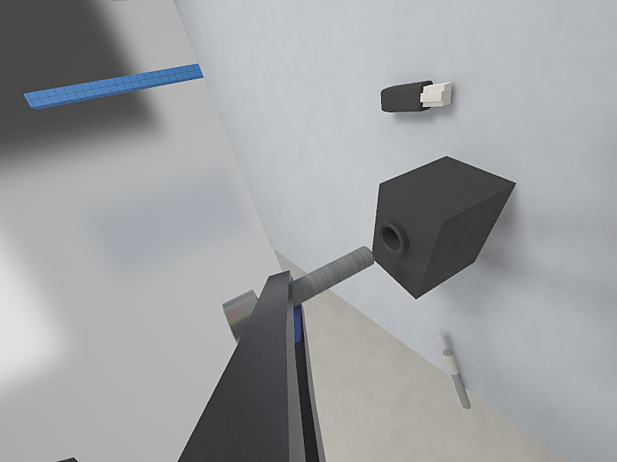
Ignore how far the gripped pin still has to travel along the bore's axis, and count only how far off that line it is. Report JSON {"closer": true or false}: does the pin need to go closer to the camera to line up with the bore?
{"closer": true}
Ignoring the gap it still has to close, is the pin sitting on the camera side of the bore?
No
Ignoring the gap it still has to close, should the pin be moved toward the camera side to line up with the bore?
Yes
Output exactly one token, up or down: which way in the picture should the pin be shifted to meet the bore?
up
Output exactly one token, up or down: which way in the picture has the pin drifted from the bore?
down
